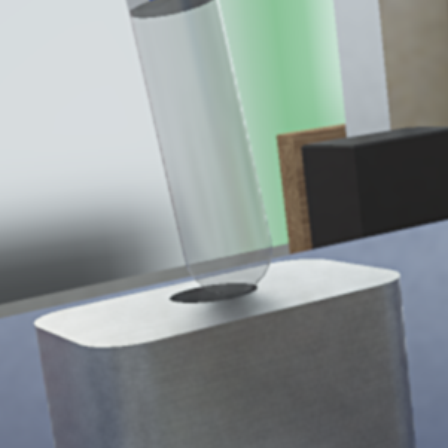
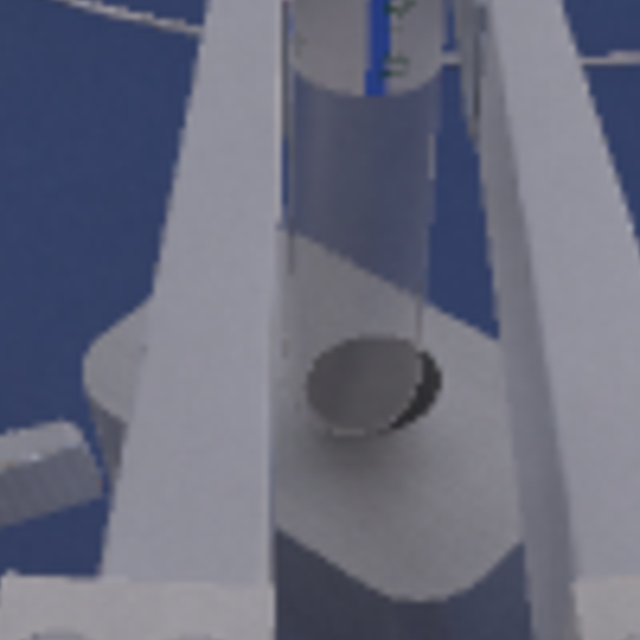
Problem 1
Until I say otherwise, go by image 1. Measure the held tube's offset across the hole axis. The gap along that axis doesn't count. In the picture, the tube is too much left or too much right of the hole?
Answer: Too much right
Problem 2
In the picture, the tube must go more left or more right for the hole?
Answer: More left
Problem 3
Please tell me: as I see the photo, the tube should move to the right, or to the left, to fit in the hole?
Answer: To the left
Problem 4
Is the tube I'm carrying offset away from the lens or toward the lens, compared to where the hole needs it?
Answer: It's offset toward the lens.
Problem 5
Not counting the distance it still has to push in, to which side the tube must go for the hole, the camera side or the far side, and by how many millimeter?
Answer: To the far side, 5.3 mm.
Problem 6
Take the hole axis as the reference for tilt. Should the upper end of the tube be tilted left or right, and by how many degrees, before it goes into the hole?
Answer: Right, 5 degrees
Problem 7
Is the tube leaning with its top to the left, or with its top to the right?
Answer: Top to the left
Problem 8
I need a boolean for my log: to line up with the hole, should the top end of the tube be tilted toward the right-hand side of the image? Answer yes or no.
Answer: yes
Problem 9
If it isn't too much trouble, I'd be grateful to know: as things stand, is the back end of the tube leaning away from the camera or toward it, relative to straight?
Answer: Away
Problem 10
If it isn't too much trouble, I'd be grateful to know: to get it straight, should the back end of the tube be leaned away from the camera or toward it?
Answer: Toward
